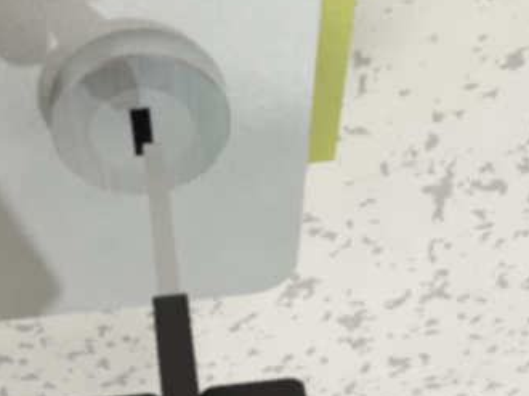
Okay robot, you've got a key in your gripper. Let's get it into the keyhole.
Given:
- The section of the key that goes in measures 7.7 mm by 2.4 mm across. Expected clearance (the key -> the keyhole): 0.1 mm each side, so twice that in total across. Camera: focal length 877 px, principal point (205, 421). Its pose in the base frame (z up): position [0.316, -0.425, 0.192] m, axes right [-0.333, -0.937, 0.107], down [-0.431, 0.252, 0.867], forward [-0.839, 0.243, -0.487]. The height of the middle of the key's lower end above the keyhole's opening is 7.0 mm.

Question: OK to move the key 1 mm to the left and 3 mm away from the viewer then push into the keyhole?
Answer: Yes. It's already straight, so go ahead.
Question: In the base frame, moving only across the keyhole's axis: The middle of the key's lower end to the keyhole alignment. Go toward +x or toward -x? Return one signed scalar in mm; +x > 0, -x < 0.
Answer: -3
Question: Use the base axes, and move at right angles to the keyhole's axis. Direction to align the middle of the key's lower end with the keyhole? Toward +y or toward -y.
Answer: +y
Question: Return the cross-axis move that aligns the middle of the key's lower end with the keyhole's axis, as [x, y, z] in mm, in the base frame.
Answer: [-2.8, 2.2, 0.0]
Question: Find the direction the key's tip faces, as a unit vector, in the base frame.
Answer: [0.00, 0.00, -1.00]
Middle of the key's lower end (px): (153, 150)
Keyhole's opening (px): (142, 132)
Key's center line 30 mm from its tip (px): (175, 351)
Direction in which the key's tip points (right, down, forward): [-0.11, -0.87, 0.49]
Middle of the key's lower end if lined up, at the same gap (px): (146, 171)
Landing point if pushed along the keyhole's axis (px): (149, 111)
